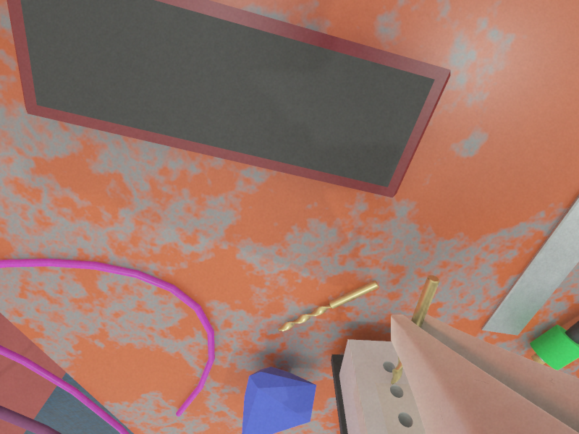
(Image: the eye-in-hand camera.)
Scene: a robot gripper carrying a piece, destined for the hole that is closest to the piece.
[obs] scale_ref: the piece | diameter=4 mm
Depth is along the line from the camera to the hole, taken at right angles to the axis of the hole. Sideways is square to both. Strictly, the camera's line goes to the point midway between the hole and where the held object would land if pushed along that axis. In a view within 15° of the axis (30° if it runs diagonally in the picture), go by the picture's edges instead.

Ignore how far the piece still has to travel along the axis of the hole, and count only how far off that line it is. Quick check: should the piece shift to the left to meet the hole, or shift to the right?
It should shift to the right.

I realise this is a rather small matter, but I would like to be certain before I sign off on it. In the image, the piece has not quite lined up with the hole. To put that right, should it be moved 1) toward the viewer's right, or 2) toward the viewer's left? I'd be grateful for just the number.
1

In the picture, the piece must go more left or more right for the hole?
More right

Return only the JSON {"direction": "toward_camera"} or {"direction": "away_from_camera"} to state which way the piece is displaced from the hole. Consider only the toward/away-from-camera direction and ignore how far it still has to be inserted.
{"direction": "away_from_camera"}

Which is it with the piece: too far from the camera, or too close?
Too far from the camera, 2.9 mm.
